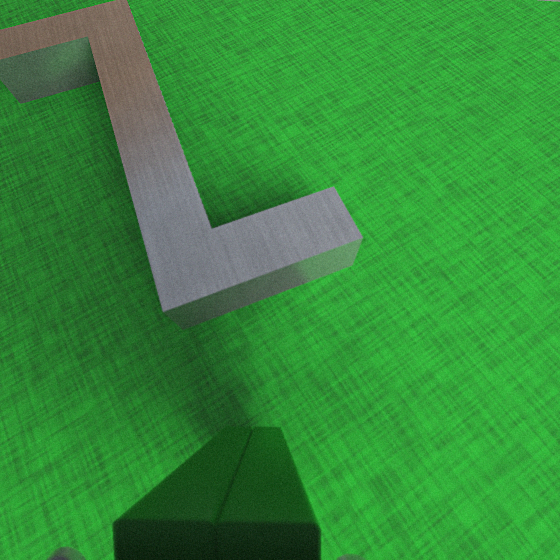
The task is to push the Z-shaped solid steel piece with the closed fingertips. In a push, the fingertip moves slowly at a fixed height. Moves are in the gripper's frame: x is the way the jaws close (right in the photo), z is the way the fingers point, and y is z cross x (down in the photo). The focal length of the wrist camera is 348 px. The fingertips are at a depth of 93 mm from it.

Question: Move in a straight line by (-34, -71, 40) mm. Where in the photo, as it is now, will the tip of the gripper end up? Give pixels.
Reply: (168, 199)

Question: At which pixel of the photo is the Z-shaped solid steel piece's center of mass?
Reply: (149, 138)

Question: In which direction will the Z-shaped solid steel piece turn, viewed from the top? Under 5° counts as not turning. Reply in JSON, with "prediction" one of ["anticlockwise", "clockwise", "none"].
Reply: {"prediction": "none"}
